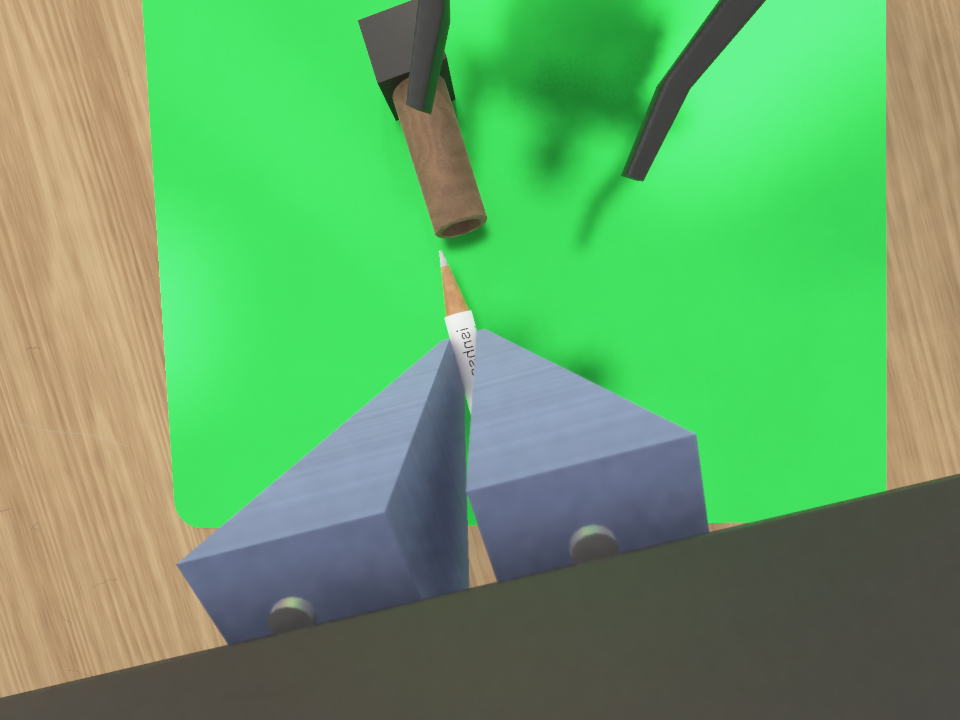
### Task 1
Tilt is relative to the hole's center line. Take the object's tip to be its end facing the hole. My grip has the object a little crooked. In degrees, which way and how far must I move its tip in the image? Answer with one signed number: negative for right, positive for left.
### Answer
2°
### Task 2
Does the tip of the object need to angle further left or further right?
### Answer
Further left
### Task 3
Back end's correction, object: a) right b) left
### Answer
a
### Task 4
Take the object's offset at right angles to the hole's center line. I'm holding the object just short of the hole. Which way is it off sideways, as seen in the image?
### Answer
Left.
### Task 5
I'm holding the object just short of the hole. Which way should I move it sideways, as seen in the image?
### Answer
Right.
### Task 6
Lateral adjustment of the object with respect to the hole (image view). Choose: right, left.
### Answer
Right
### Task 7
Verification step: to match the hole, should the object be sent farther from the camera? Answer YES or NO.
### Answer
YES
